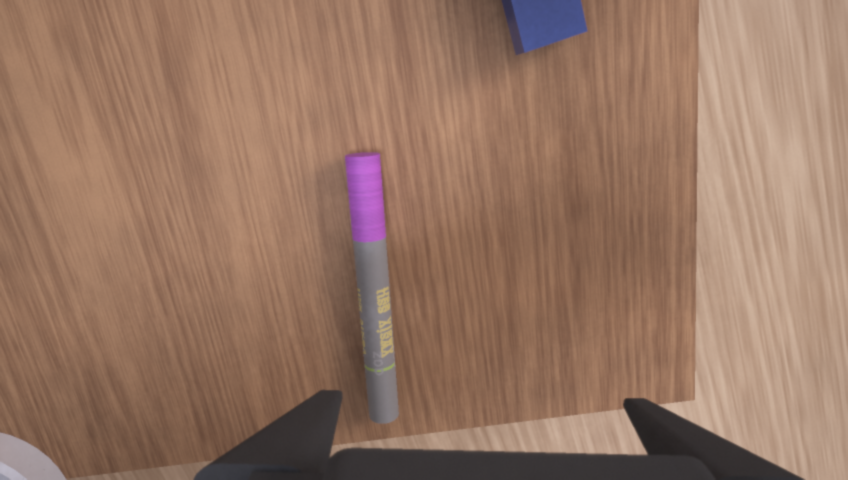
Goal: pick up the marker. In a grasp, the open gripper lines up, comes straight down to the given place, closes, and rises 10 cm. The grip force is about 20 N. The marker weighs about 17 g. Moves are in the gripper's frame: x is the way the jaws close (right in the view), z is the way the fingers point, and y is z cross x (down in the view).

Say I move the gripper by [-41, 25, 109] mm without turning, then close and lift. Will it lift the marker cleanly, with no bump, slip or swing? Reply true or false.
true
